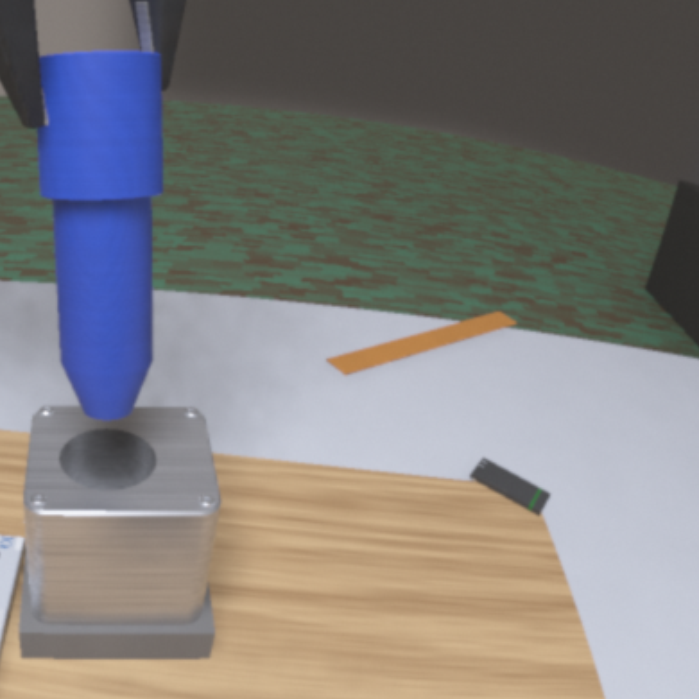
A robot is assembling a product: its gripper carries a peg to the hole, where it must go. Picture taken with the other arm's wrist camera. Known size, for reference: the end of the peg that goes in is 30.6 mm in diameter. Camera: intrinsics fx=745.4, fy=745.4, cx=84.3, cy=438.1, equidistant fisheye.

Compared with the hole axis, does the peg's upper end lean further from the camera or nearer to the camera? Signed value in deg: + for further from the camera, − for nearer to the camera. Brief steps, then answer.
Tip at (108, 409)
50 mm back along its center line: (104, 264)
If it were straight, that would be at (111, 275)
The difference has a component of 14.1 px further from the camera
At about 1.35 px/mm, that's 14.1 / 1.35 = 10.4 mm
Its upper end leans asin(10.4 / 50) = 12° that way, so its tip points nearer to the camera
Final answer: 12
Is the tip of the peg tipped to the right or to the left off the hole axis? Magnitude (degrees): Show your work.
Tip at (108, 409)
50 mm back along its center line: (104, 264)
If it were straight, that would be at (111, 275)
The difference has a component of 7.7 px to the left
At about 3.24 px/mm, that's 7.7 / 3.24 = 2.4 mm
Its upper end leans asin(2.4 / 50) = 3° that way, so its tip points to the right
Final answer: Right, 3°
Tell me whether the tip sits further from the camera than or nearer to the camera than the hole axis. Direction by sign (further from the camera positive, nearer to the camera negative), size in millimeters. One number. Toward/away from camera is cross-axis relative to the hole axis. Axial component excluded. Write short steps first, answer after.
Tip at (108, 409), hole at (107, 458)
Gap along the axis ≈ 24.3 mm
Pushed straight in, it lands at (106, 465)
Its miss has a component of 7.1 px nearer to the camera
Scale that way ≈ 1.77 px/mm
Offset = 7.1 / 1.77 = 4.0 mm
Final answer: -4.0
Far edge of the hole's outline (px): (108, 428)
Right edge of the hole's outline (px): (156, 459)
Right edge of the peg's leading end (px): (132, 409)
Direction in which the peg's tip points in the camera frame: [0.04, 0.90, 0.43]
